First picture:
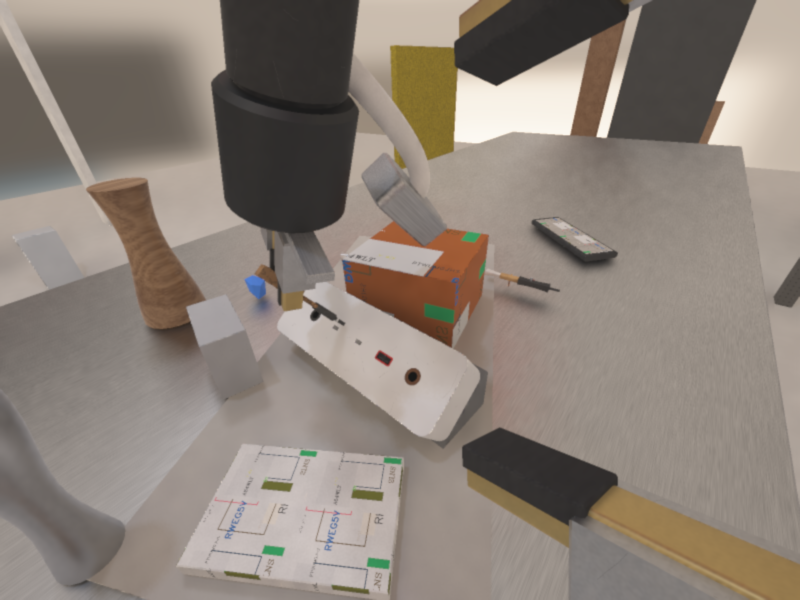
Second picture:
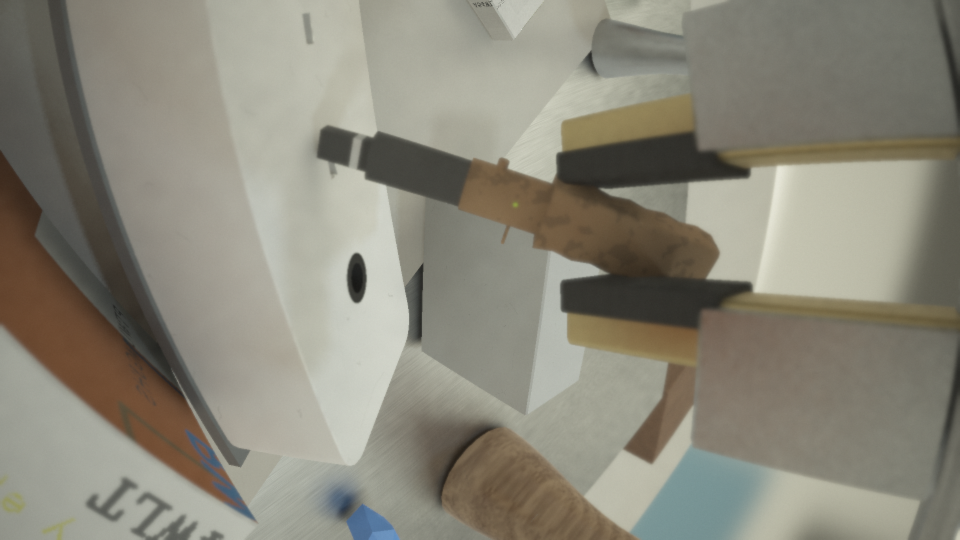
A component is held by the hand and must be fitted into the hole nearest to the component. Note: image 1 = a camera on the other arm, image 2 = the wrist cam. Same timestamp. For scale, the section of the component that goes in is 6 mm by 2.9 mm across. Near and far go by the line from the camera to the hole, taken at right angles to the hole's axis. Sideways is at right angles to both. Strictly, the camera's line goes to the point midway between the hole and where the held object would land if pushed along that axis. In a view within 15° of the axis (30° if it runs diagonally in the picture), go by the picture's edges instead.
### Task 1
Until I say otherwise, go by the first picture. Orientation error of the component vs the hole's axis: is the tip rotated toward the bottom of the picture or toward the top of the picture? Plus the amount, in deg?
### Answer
1° down
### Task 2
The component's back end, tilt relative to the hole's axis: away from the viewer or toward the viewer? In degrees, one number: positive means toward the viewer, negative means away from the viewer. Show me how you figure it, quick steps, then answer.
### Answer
If it were straight, the component would be seen about 42° from end-on
It's seen about 62° from end-on
Its back end leans 62 - 42 = 20° away from the viewer, so its tip points toward the viewer
Answer: -20
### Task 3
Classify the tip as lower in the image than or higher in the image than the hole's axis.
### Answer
higher
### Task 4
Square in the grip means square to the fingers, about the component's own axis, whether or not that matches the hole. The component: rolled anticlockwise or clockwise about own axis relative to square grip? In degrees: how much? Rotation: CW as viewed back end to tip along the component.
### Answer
30° anticlockwise
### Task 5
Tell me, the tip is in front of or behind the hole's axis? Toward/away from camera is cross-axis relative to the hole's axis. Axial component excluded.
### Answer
in front
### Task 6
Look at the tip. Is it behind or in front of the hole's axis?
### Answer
in front
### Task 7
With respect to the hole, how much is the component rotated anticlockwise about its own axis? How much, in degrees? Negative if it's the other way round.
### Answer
2
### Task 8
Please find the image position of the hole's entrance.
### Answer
(335, 327)
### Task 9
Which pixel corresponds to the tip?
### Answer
(343, 323)
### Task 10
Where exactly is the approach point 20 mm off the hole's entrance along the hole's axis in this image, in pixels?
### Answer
(320, 318)
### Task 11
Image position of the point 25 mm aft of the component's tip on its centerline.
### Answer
(319, 308)
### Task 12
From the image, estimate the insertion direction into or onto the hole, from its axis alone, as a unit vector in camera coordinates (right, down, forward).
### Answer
[0.43, 0.41, 0.80]
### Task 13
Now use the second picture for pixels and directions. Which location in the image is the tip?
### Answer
(321, 141)
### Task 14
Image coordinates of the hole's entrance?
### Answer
(331, 162)
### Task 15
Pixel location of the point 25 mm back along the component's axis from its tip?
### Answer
(445, 177)
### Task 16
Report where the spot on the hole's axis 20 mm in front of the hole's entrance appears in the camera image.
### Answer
(424, 155)
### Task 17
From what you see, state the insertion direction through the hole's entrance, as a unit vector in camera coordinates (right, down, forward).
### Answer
[-0.99, 0.00, 0.15]
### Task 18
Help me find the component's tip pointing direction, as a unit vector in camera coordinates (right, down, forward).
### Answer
[-0.95, -0.31, -0.03]
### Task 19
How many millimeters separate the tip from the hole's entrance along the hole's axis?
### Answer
1.7 mm
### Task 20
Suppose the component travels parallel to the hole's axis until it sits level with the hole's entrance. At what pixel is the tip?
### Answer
(313, 142)
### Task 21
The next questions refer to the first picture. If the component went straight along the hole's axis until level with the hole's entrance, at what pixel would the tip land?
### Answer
(344, 324)
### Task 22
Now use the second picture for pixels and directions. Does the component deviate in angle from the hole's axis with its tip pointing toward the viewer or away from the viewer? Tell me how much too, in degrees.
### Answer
5° toward
